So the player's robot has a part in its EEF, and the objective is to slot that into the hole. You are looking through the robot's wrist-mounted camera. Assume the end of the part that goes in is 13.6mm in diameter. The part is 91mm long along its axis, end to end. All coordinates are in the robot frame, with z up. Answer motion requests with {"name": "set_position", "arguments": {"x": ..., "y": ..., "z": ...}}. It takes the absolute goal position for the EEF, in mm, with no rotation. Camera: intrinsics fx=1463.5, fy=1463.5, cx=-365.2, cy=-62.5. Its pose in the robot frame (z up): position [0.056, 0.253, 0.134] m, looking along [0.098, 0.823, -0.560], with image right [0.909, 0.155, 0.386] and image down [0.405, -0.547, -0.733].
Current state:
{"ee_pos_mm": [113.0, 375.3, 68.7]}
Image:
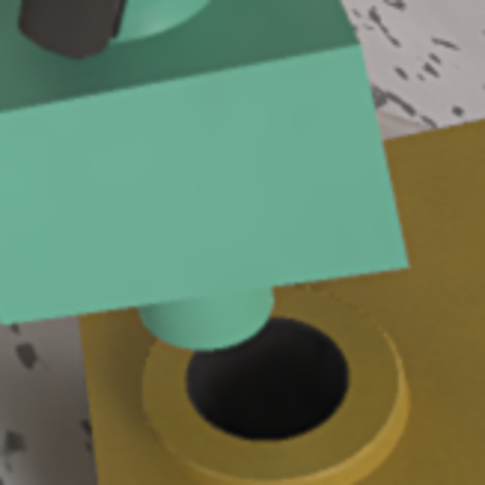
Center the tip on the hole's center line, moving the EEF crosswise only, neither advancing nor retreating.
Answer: {"name": "set_position", "arguments": {"x": 115.4, "y": 372.6, "z": 71.4}}
